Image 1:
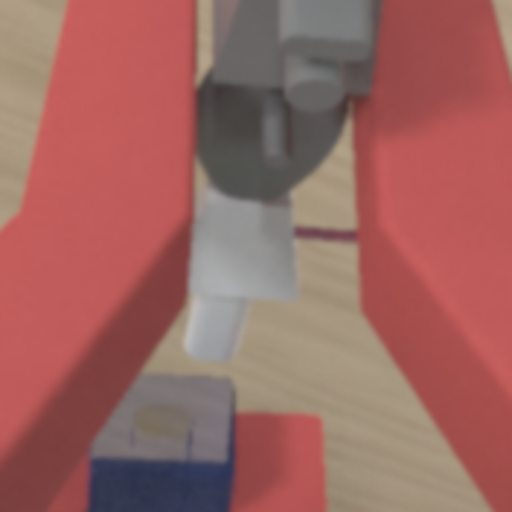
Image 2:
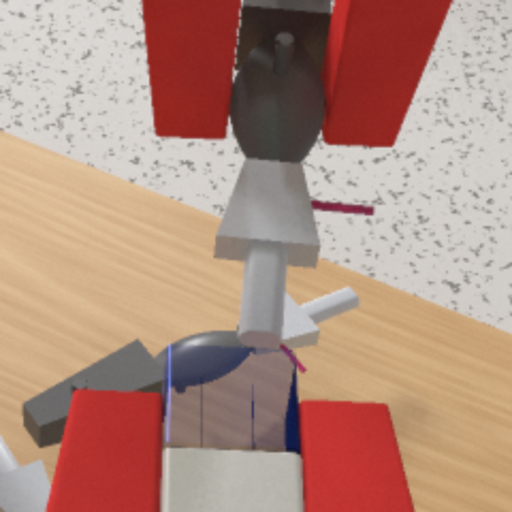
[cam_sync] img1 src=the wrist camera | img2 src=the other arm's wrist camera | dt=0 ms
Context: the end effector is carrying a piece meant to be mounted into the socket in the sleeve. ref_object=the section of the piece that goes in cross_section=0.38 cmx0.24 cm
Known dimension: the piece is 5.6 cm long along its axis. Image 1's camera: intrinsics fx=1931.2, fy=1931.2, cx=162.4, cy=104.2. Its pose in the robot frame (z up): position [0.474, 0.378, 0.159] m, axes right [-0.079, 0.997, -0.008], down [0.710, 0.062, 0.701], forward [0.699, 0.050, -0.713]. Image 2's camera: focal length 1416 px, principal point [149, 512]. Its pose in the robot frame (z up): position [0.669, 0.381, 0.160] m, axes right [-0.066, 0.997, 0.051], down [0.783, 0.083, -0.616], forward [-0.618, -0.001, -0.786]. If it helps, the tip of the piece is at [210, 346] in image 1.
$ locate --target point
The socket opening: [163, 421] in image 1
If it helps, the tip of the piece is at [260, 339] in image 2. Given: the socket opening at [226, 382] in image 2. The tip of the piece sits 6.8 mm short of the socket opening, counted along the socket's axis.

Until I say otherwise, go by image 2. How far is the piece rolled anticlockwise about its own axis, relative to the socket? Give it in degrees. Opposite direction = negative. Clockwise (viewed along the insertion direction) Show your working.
Across its tip, its midline runs from [238, 337] to [281, 341]
Matched to the socket, that would run from [238, 337] to [281, 341]
So it's rolled about 0°
Answer: 0

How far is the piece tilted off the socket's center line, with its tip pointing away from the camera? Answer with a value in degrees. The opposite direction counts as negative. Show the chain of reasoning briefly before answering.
Tip at [260, 339]
30 mm back along its center line: [278, 88]
If it were straight, that would be at [253, 123]
The difference has a component of 36.0 px nearer to the camera
At about 8.53 px/mm, that's 36.0 / 8.53 = 4.2 mm
Its rear end leans asin(4.2 / 30) = 8° that way, so its tip points further from the camera
Answer: 8

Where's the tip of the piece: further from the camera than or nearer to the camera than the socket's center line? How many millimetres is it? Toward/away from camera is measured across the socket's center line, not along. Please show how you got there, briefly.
Image 2: tip at [260, 339], socket at [226, 382]
Image 1: tip at [210, 346], socket at [163, 421]
Let g be the gap along the axis, d the offset away from image 2's camera, and s the offset to the right in image 2
s ≈ 2.9 mm
In image 2 it looks 3.6 mm out along the axis: 0.73 g - 0.68 d + 0.01 s = 3.6
In image 1 it looks 5.4 mm out along the axis: 0.58 g + 0.81 d - 0.06 s = 5.4
Solving: g = 6.8 mm, d = 2.0 mm
Answer: Further, 2.0 mm

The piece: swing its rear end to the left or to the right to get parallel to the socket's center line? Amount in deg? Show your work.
Tip at [260, 339]
30 mm back along its center line: [278, 88]
If it were straight, that would be at [253, 123]
The difference has a component of 25.2 px to the right
At about 10.23 px/mm, that's 25.2 / 10.23 = 2.5 mm
Its rear end leans asin(2.5 / 30) = 5° that way, so its tip points to the left
Answer: Left, 5°

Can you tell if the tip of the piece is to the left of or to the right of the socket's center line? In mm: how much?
Right, 2.9 mm

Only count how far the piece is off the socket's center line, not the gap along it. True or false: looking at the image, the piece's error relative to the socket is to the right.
True

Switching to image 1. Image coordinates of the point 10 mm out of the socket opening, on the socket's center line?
[168, 335]

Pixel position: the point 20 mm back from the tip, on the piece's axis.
[250, 190]

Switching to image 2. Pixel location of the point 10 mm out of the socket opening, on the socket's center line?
[225, 297]

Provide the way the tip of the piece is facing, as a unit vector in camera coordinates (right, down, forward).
[-0.10, 0.87, -0.49]

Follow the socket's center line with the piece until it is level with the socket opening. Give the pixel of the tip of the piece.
[261, 397]

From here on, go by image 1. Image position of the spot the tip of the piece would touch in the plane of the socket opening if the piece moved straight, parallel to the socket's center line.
[205, 403]
